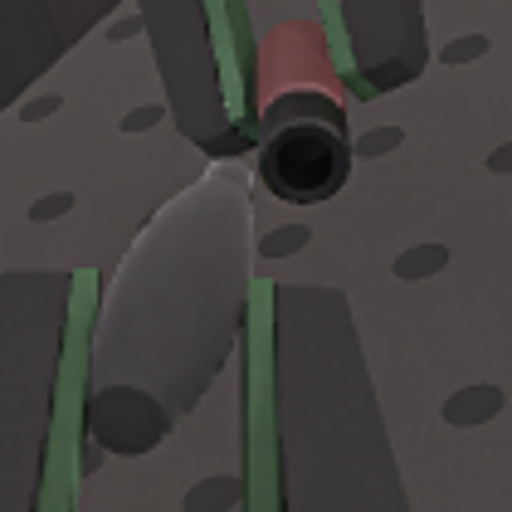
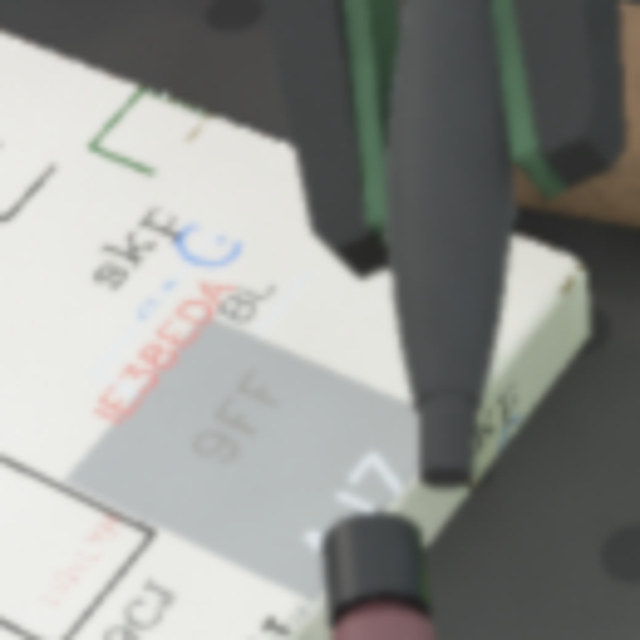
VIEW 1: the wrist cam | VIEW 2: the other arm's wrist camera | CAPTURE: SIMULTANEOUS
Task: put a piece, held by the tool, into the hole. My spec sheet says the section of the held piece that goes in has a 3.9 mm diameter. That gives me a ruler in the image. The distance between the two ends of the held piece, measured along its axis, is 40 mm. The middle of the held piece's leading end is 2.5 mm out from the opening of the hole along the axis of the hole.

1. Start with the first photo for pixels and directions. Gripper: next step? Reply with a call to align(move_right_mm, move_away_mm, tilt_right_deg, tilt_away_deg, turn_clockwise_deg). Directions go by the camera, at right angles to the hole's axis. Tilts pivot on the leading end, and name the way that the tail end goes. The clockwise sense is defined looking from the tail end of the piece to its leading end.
align(5.7, -0.2, 8, 3, 0)

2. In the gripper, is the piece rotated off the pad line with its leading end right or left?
Right
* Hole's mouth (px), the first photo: [304, 163]
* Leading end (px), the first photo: [228, 181]
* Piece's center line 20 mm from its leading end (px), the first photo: [184, 285]
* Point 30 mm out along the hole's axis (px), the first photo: [317, 347]
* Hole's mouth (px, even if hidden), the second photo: [371, 534]
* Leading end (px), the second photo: [446, 478]
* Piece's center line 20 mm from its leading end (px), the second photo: [450, 212]
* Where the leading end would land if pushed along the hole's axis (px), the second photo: [449, 511]
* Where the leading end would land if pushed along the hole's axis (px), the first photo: [229, 168]

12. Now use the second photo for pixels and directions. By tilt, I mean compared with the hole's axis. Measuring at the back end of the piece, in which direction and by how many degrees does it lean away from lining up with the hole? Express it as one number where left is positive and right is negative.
-7°
